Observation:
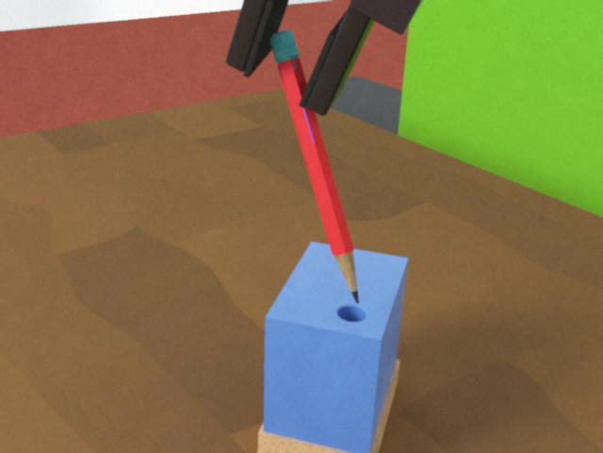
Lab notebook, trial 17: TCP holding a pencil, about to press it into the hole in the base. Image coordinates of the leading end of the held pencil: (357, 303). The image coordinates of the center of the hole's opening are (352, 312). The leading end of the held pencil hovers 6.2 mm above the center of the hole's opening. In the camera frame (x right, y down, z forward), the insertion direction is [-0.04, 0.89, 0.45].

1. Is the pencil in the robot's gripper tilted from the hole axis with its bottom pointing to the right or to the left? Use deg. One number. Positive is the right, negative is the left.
20
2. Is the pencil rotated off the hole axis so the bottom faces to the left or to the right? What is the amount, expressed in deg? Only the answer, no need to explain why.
Right, 20°
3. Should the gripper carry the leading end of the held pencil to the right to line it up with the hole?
No
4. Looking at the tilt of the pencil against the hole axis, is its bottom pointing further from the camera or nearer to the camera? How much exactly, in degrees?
Nearer, 17°
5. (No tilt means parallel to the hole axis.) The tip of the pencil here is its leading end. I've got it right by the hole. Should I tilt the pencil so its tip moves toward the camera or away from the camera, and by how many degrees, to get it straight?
Tip away from the camera, 17°
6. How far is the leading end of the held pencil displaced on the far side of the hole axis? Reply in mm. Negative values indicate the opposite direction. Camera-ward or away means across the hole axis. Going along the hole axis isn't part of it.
-3
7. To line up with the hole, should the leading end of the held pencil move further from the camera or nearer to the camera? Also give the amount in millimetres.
Further, 3 mm
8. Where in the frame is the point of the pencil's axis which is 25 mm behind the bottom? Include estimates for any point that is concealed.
(339, 238)
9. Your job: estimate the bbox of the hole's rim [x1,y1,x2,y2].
[338, 304, 367, 321]
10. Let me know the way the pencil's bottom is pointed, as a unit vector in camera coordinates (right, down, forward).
[0.28, 0.95, 0.13]
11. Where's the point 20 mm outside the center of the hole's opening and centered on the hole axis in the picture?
(356, 266)
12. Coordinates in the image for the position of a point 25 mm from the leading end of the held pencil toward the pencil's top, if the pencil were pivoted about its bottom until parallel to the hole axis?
(362, 243)
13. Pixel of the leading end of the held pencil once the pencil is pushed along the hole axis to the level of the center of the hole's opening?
(356, 317)
